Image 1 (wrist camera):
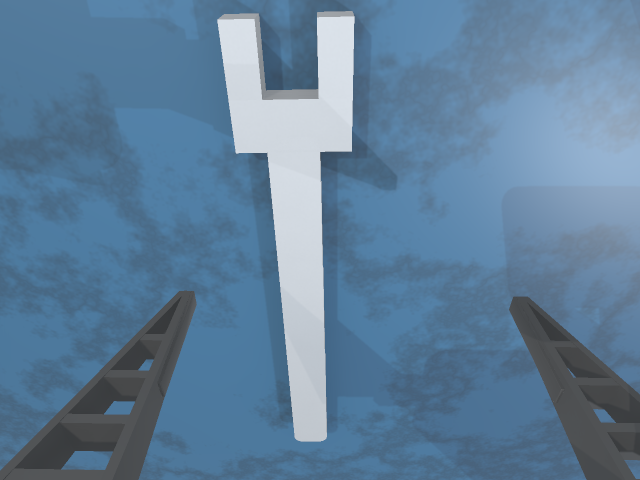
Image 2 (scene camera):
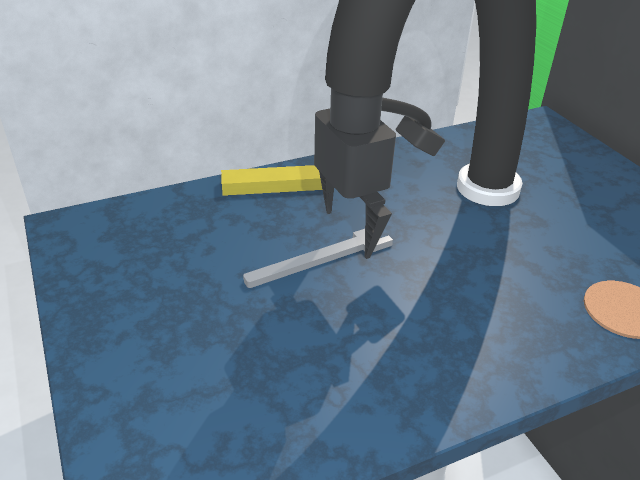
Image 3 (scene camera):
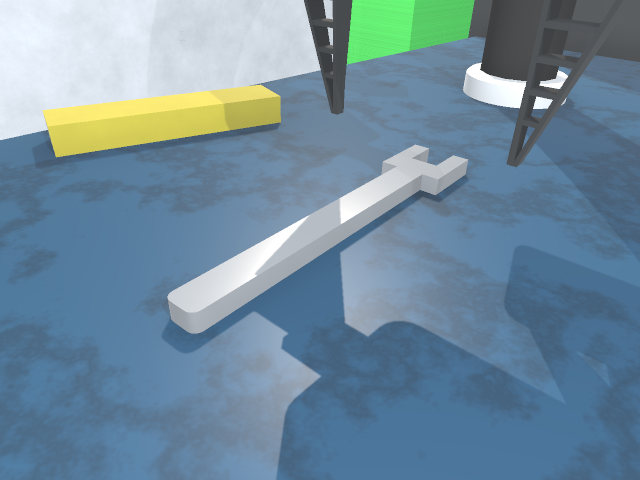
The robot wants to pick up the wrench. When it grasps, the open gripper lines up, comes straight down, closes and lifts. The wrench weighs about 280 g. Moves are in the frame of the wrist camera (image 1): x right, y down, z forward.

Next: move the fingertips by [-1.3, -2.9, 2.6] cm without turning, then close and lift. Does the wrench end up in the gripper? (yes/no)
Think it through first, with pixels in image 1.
Open fingertips: [180, 203] and [442, 208]
Their height above the table: 0.5 cm
Way in: clear.
The fingers overlap it by 0.5 cm from their tips.
Width at the pads: 1.5 cm
Once gripped, the pads press on it head-on.
Weight: about 280 g
Center of mass: [301, 272], 2.9 cm horizontally from the middle of where it's gripped
The pads can hold that.
Answer: yes

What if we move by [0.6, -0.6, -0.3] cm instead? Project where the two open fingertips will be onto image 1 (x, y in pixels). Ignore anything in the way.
[215, 276] and [538, 282]

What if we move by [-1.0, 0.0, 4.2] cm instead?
[201, 283] and [438, 287]
